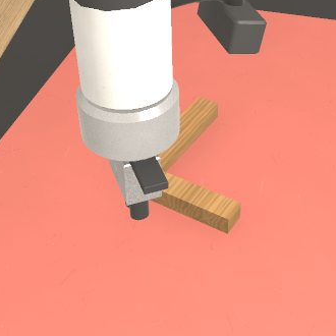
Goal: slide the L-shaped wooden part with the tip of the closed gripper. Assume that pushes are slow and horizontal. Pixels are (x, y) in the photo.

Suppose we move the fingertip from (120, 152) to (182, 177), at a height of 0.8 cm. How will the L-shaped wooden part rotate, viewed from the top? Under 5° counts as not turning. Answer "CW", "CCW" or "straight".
CCW

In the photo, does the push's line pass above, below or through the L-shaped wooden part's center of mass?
Below it

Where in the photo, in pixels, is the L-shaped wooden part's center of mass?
(179, 163)

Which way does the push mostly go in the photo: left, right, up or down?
right
